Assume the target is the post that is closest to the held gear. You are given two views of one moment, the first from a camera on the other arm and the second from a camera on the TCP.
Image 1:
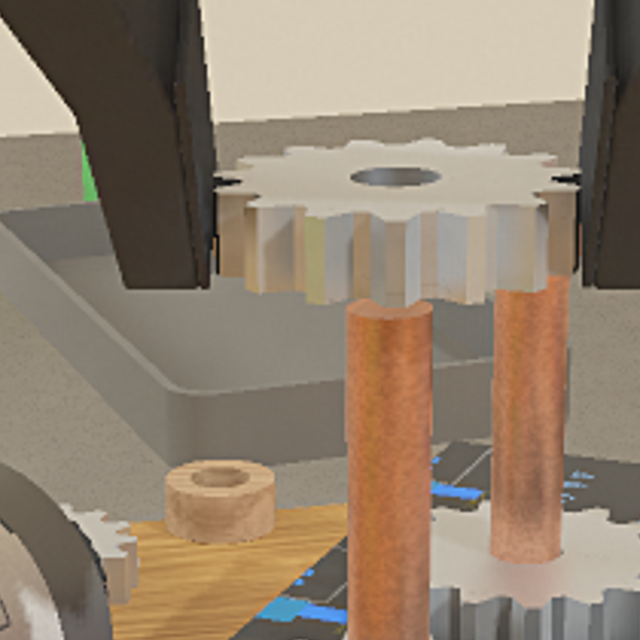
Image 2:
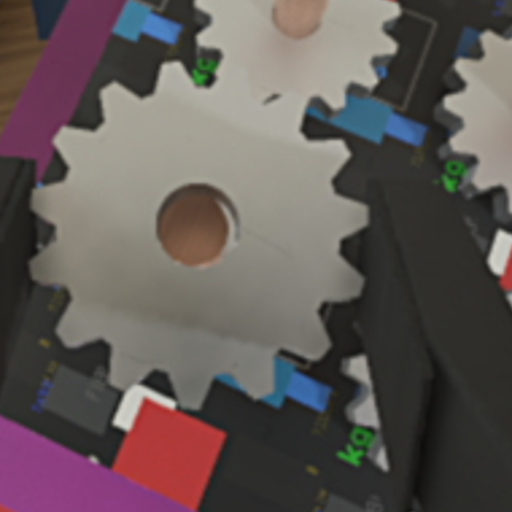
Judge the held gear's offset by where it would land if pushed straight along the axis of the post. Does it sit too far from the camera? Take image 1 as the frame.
No.
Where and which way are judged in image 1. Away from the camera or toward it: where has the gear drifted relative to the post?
Toward it
